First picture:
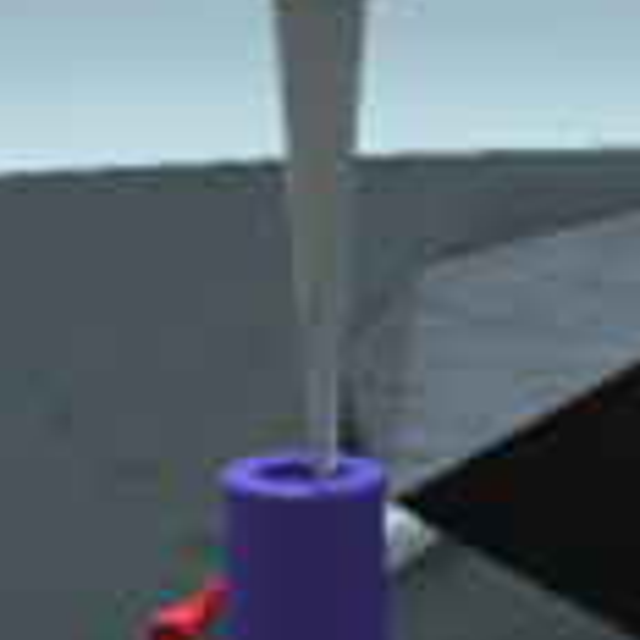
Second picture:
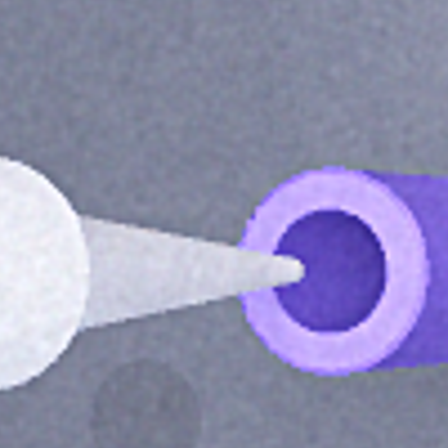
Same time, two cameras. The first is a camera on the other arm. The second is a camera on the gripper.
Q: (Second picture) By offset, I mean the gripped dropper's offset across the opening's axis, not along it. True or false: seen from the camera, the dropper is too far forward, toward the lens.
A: False
